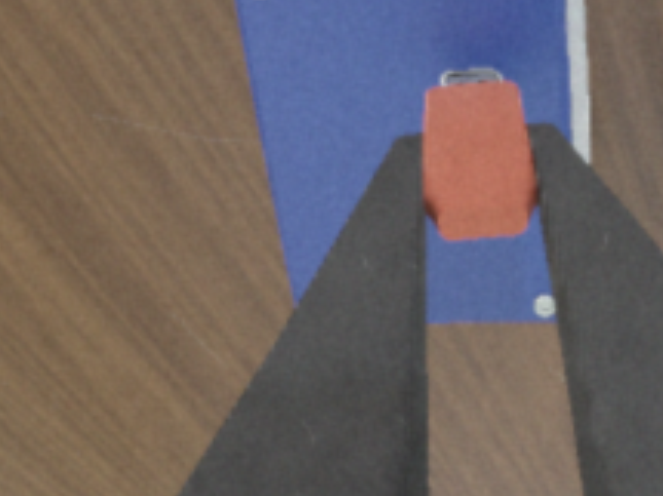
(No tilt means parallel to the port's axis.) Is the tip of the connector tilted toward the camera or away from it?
away
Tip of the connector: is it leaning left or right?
Left.
